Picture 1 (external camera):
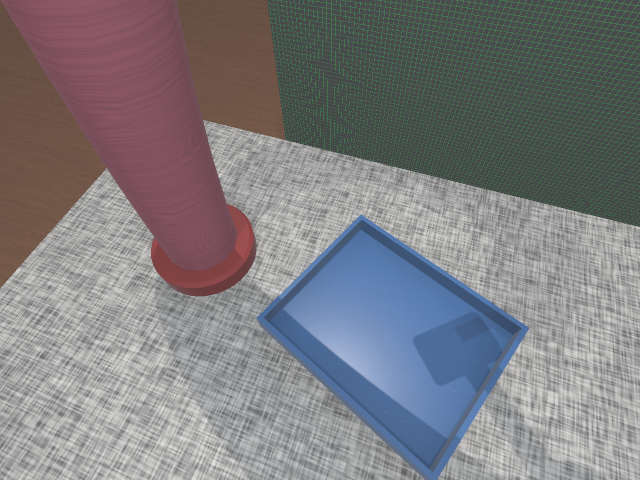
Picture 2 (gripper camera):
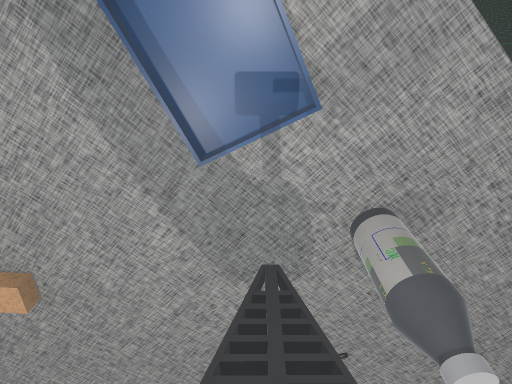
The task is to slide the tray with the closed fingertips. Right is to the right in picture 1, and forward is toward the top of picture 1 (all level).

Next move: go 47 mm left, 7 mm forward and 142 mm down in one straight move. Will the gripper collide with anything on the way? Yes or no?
No
